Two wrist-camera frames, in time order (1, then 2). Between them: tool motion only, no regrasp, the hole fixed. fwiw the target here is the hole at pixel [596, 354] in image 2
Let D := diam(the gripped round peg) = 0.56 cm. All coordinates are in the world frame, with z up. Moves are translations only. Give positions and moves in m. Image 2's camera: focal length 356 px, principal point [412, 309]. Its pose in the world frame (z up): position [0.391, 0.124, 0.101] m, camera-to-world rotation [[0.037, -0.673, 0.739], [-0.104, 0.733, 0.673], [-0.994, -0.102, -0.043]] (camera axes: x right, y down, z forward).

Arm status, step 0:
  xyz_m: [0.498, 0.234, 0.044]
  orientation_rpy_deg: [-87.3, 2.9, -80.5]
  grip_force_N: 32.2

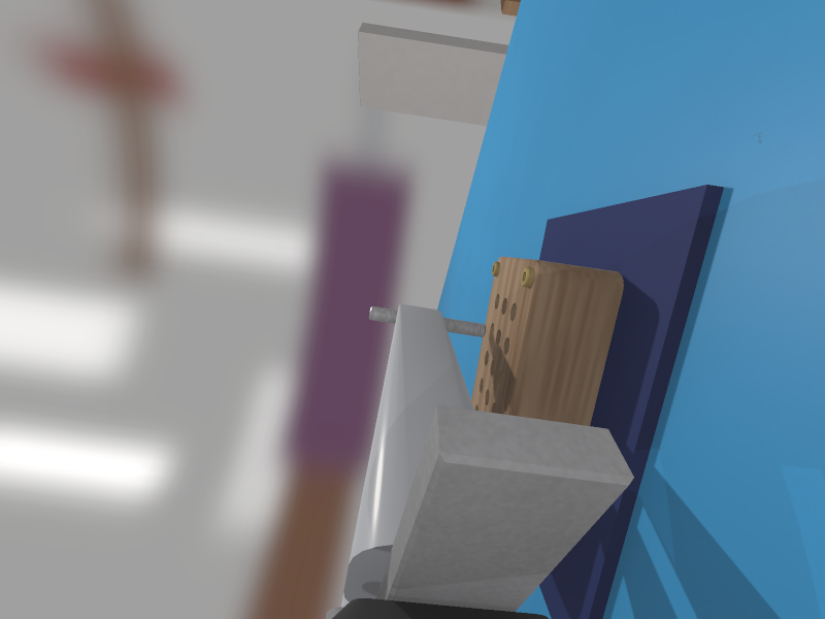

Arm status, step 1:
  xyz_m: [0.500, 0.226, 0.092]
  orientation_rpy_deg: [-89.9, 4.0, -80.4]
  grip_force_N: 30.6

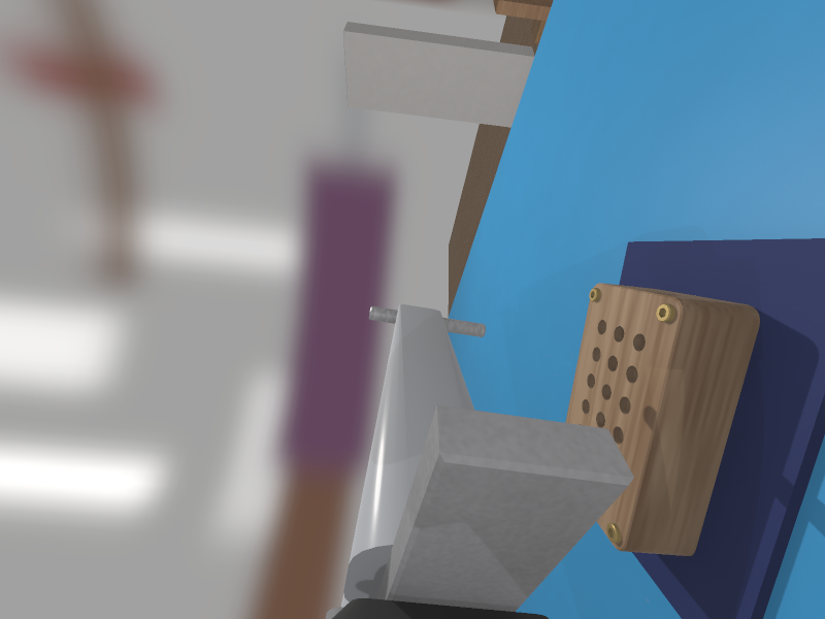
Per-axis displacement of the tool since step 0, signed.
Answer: [0.002, -0.008, 0.048]

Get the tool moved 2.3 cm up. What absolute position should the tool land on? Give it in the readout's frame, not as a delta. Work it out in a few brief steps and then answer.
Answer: Now at [0.500, 0.226, 0.092]
Move by [0.000, 0.000, 0.023]
x: 0.500 + 0.000 = 0.500
y: 0.226 + 0.000 = 0.226
z: 0.092 + 0.023 = 0.115
=> [0.500, 0.226, 0.115]

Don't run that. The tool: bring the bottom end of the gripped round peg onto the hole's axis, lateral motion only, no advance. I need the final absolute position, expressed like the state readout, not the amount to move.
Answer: [0.498, 0.232, 0.092]
